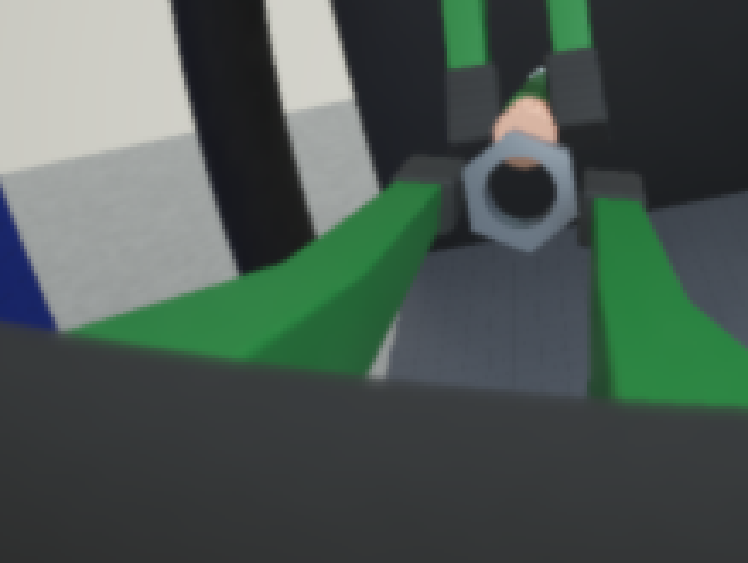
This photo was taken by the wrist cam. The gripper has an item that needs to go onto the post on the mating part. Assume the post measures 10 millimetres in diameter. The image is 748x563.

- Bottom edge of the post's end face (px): (524, 168)
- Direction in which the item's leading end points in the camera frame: [0.02, -0.06, 1.00]
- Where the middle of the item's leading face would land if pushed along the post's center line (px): (524, 184)
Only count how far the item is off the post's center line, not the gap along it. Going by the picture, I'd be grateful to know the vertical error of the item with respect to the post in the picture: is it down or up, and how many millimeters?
Down, 7.3 mm
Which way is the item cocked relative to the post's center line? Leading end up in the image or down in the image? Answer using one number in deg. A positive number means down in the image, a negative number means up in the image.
3
